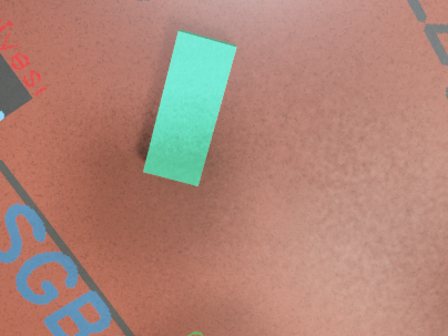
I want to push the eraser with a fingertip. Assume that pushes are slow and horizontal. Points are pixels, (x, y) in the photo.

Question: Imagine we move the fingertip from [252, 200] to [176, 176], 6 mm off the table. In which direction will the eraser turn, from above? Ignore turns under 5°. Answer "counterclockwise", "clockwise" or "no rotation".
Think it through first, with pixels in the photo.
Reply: In the photo, it goes mostly left.
The center of mass is at [189, 108].
The push's line passes below the center of mass.
Pushing left, below the center of mass, turns it clockwise.
Answer: clockwise
